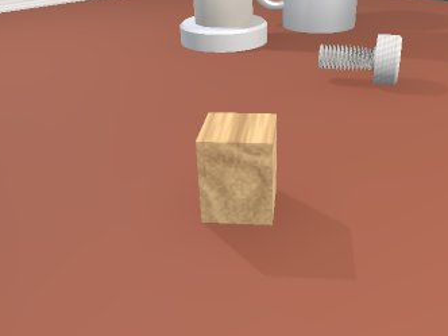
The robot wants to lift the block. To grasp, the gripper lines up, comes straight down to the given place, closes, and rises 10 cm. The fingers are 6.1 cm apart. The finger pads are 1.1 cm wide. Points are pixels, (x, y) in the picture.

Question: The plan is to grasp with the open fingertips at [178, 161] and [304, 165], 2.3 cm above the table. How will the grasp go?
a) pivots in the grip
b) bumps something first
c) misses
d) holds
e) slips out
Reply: d
